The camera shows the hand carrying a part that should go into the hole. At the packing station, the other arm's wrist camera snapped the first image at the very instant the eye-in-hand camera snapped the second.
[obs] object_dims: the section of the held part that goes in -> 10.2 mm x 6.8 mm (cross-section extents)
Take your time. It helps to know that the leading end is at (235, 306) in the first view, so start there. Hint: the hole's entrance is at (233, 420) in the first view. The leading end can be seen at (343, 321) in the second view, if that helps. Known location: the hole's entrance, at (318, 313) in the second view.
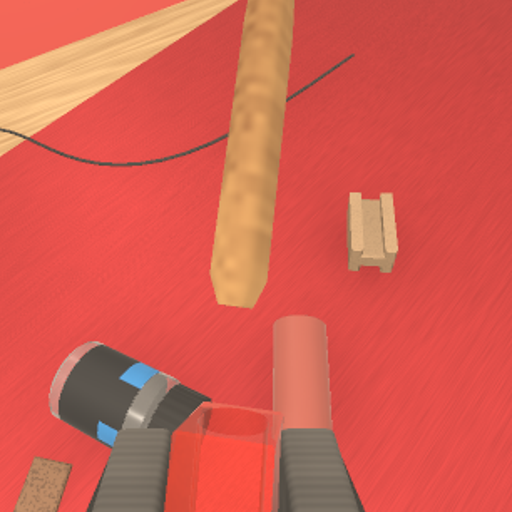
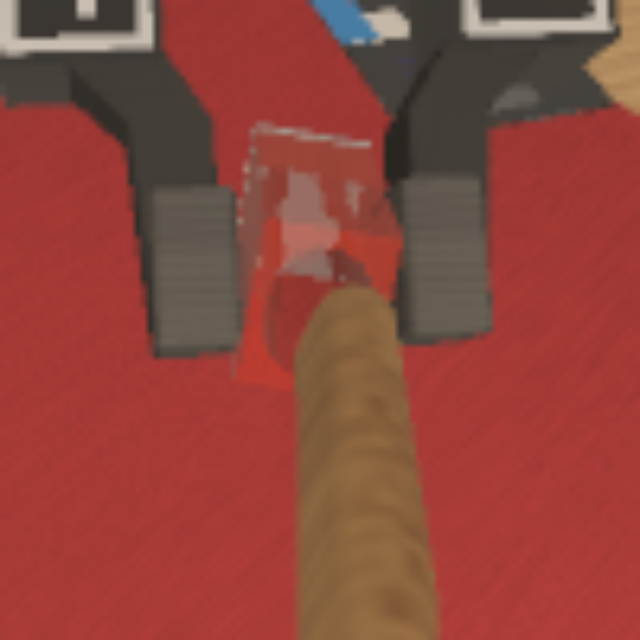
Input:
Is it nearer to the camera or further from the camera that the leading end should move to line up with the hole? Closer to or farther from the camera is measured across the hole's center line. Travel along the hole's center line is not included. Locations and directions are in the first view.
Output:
further
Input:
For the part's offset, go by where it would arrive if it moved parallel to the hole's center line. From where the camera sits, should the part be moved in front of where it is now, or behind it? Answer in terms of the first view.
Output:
behind
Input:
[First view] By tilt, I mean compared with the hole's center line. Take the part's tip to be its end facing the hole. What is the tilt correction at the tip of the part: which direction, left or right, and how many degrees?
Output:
Right, 2°
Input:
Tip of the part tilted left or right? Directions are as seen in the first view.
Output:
Left
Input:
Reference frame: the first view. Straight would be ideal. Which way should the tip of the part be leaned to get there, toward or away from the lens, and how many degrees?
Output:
Away from the lens, 3°
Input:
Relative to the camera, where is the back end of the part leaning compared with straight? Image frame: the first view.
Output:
Away from the camera
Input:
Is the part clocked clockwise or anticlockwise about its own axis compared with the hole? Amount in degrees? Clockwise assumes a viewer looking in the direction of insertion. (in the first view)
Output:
clockwise, 16 degrees
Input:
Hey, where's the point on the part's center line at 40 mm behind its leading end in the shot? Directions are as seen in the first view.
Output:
(265, 56)
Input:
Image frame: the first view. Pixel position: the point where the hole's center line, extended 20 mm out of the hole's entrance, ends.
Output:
(244, 282)
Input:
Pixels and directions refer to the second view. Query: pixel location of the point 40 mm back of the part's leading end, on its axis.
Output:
(363, 573)
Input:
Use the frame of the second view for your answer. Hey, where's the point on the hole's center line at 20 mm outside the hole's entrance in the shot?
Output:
(332, 395)
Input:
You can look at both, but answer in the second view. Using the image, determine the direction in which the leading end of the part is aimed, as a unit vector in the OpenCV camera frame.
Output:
[0.03, -0.25, 0.97]
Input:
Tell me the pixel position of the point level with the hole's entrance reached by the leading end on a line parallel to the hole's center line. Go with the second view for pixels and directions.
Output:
(330, 261)
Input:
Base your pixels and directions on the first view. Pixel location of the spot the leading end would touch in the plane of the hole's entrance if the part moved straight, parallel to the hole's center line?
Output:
(225, 431)
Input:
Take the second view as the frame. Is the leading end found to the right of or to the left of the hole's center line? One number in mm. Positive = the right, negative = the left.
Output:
2.1
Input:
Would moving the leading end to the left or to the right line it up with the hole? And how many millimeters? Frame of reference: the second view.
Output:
left, 2.1 mm
